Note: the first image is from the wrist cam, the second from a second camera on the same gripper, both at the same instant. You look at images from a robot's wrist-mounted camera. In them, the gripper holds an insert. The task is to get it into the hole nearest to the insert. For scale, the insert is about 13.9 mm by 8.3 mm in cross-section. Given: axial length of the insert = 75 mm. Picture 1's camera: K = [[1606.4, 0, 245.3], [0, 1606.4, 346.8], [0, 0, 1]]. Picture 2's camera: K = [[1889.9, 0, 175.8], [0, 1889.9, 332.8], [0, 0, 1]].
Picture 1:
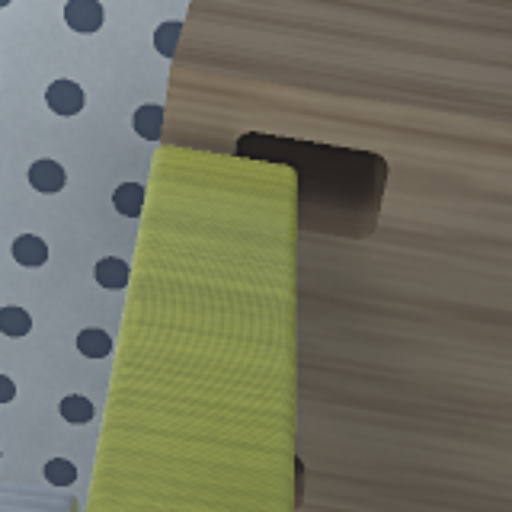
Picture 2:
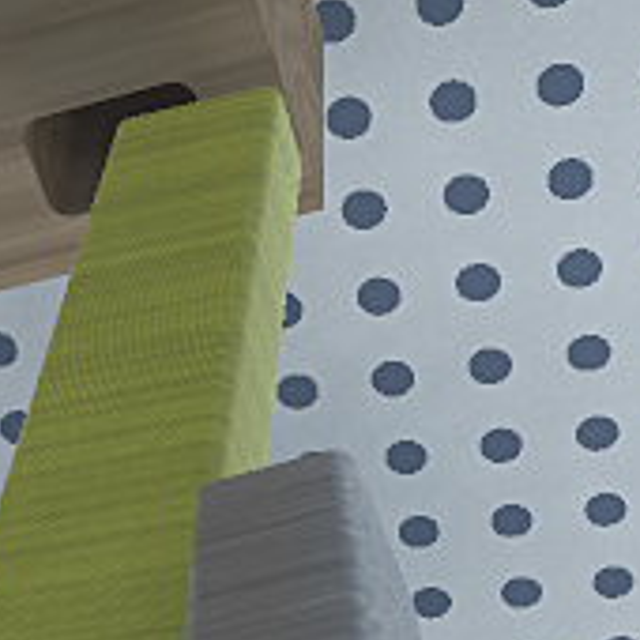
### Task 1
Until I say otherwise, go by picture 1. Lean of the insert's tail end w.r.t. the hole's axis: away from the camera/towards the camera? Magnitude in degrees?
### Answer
Away, 1 degree

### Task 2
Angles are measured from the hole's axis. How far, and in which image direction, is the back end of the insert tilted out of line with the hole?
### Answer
2° to the right

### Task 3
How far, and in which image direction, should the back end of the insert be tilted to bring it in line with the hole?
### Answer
2° to the left

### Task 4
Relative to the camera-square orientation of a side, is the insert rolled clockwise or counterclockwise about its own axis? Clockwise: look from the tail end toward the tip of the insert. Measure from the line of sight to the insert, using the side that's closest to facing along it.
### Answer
Clockwise

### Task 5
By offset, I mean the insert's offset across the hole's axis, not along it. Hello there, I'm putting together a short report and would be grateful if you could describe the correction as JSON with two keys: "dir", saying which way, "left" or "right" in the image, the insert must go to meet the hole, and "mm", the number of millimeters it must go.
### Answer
{"dir": "right", "mm": 8}

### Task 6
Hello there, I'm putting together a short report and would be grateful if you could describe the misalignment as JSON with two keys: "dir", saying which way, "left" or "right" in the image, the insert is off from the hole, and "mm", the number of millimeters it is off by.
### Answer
{"dir": "left", "mm": 8}

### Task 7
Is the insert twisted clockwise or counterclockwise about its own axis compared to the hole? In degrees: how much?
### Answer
Clockwise, 1 degree

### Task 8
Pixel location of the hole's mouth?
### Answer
(306, 186)

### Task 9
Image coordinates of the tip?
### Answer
(220, 194)

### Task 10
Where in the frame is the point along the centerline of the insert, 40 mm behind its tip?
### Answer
(196, 431)

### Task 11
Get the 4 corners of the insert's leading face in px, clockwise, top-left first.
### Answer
(154, 143), (299, 167), (283, 244), (142, 220)

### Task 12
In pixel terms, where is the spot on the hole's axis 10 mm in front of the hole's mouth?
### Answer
(302, 231)

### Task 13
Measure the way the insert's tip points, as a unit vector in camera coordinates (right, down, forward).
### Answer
[0.03, -0.52, 0.85]

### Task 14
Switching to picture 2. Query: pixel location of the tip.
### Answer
(209, 148)

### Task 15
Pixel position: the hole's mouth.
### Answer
(120, 150)

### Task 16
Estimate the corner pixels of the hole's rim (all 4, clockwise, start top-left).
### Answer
(16, 123), (189, 76), (223, 177), (55, 221)

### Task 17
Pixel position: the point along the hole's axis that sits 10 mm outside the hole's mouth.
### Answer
(109, 206)

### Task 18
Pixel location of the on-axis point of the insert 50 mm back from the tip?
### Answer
(128, 523)

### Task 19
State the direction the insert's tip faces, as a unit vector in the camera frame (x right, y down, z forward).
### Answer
[0.11, -0.52, 0.85]

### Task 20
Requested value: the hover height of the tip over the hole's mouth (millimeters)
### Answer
5 mm

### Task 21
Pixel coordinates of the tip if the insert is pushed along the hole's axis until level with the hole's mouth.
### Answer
(212, 124)

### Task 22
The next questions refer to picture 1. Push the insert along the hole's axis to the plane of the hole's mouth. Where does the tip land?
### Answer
(224, 174)

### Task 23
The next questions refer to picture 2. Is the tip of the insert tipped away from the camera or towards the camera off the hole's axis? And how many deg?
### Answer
0 degrees
